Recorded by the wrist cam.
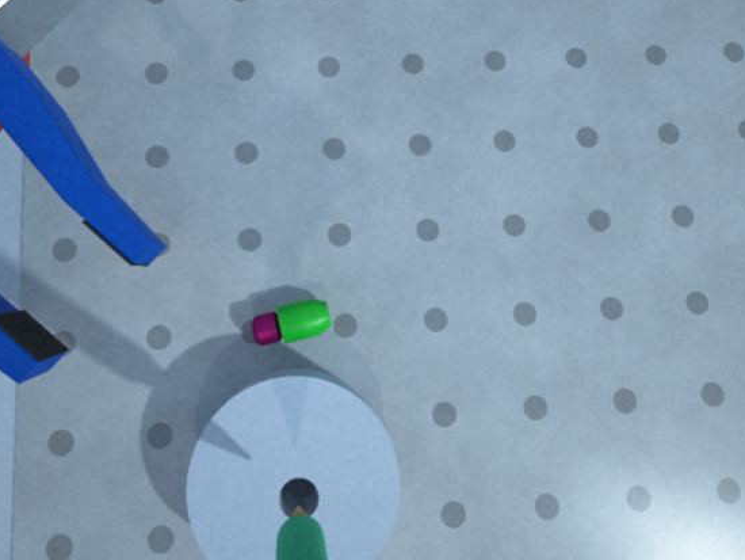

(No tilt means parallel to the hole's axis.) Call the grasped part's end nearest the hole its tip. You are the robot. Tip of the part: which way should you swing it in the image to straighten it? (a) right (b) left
a
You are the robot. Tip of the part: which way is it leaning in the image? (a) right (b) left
b
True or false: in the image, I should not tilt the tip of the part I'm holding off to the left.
True
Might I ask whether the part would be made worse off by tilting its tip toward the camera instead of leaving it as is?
No
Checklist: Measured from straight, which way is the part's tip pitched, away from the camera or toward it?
The tip is pitched 2° away from the camera.
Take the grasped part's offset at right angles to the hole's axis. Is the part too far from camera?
No
